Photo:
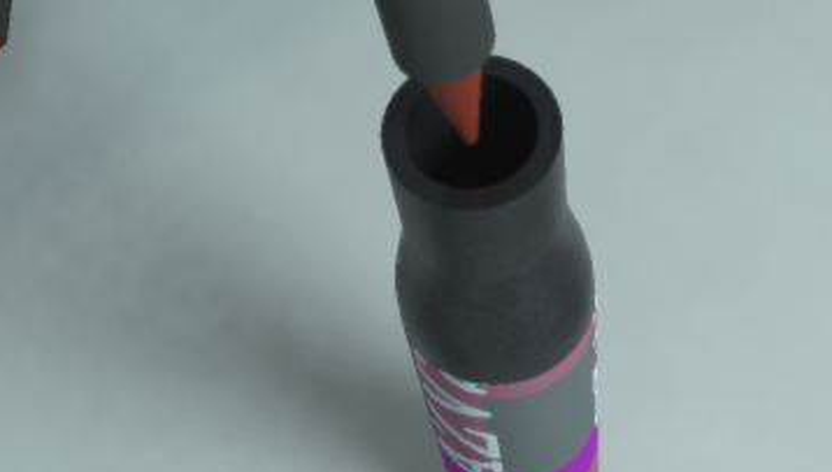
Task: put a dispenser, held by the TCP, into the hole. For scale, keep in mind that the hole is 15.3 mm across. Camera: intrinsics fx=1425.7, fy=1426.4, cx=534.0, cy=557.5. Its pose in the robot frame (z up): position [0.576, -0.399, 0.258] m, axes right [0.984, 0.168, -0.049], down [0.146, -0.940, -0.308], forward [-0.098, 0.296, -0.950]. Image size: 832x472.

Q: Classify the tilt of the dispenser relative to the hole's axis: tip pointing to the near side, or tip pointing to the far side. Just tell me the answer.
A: Near side
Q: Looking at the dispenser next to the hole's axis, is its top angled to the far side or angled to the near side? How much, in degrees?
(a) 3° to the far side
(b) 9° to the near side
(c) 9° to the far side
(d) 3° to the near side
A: a
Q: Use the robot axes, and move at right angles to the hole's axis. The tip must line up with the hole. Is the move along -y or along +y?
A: +y
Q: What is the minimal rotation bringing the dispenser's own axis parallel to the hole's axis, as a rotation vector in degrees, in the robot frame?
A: [1, 5, 0]
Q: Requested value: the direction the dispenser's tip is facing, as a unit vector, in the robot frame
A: [0.09, -0.03, -1.00]
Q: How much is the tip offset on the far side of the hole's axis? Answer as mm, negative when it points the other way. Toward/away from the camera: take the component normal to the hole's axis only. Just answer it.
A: -1.1
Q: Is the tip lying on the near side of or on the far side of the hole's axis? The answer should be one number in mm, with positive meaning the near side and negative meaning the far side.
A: 1.1
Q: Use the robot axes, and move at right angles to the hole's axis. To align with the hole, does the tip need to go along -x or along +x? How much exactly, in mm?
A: 0.1 mm -x
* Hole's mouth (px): (471, 130)
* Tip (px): (470, 138)
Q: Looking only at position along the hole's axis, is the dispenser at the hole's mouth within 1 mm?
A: Yes
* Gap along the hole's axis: 0.2 mm
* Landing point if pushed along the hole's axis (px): (470, 139)
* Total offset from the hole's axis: 1.2 mm
